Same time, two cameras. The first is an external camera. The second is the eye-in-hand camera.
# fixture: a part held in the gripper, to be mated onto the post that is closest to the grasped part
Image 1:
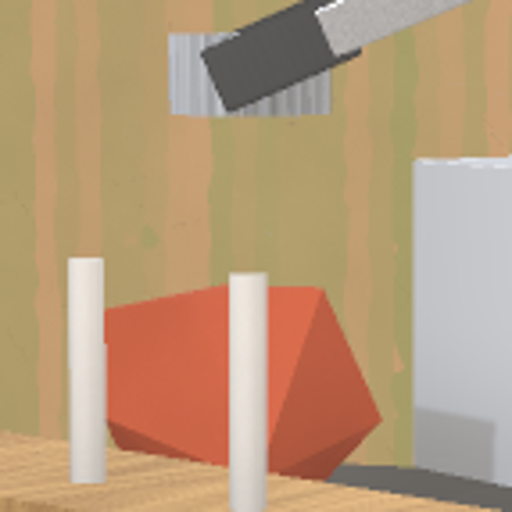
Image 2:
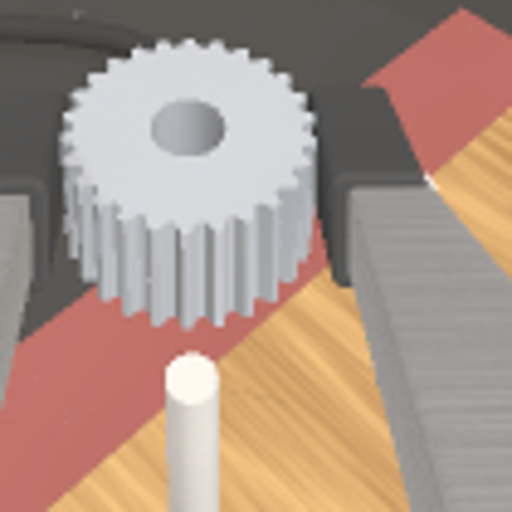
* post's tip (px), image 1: (247, 274)
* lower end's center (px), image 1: (250, 113)
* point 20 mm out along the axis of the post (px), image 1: (246, 156)
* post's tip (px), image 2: (191, 378)
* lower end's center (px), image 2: (189, 218)
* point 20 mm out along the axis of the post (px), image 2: (189, 259)
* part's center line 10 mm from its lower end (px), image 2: (188, 150)
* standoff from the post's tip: 27.2 mm
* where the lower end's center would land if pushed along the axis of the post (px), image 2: (191, 383)
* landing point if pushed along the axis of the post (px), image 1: (251, 274)

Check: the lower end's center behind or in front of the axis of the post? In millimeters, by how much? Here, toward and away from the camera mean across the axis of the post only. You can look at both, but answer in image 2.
0.7 mm in front
